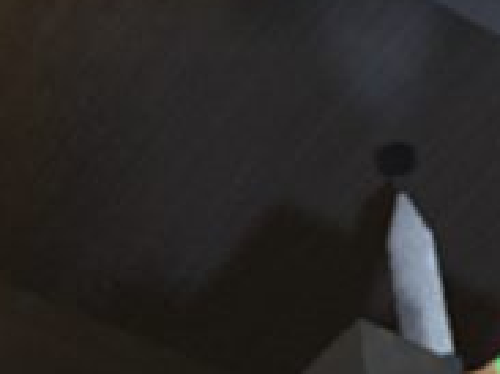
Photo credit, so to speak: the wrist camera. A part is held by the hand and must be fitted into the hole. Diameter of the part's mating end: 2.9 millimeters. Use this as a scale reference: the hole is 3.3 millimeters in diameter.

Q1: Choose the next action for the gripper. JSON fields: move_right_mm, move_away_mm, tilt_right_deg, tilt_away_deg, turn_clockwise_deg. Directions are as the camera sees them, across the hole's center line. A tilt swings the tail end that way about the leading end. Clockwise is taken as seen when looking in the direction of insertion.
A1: {"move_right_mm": 0.0, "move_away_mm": 0.0, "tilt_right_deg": 0, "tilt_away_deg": 0, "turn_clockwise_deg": 0}
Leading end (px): [402, 195]
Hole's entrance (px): [396, 160]
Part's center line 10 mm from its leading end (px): [420, 303]
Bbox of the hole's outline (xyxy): [372, 142, 419, 177]
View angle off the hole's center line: 42 degrees
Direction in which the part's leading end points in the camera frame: [-0.04, -0.68, 0.73]
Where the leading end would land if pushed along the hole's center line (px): [396, 160]
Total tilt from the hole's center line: 0 degrees
